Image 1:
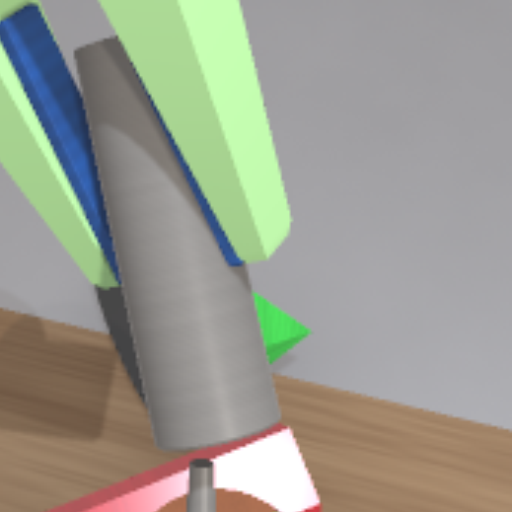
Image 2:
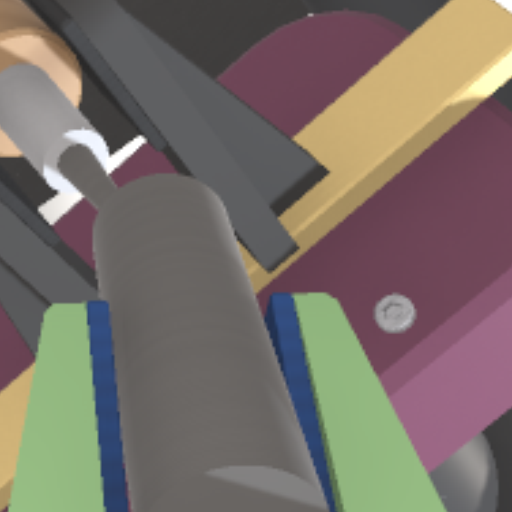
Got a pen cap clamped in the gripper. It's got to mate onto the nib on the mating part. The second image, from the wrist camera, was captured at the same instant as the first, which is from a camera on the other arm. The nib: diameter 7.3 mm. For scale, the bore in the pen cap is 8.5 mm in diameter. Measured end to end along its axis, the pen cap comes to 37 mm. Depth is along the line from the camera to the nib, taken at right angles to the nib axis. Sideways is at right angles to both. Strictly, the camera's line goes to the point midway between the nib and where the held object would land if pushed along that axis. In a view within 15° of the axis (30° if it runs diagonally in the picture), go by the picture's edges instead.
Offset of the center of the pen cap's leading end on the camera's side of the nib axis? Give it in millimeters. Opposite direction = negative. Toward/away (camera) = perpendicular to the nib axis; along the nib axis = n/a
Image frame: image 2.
-1.7
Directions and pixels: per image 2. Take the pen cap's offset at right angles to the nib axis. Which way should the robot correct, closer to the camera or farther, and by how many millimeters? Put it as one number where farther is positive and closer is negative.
-1.7 mm
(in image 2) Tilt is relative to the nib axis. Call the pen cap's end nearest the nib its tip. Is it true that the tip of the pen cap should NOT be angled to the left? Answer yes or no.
no
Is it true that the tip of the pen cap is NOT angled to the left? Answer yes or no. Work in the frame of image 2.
yes
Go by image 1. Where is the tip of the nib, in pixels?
[201, 463]
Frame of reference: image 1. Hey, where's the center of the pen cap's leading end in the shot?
[218, 433]
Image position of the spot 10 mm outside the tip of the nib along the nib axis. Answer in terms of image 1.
[203, 353]
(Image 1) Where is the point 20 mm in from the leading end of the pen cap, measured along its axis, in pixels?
[170, 212]
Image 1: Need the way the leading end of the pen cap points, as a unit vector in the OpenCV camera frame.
[0.22, 0.96, -0.20]
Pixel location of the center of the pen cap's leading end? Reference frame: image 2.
[160, 232]
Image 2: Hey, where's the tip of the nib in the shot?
[120, 213]
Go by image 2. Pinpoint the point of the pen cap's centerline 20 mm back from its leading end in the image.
[194, 373]
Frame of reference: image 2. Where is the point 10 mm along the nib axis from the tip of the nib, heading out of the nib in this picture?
[169, 271]
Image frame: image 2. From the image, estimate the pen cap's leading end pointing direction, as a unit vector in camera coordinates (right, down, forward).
[-0.03, -0.58, 0.82]
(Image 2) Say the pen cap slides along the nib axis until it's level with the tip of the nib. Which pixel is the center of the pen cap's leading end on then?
[143, 214]
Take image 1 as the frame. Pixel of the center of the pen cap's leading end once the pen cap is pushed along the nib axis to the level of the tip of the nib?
[218, 471]
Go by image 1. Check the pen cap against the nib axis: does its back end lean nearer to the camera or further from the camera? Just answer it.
further
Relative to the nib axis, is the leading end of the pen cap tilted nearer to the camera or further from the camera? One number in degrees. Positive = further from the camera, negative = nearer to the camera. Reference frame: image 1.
-11
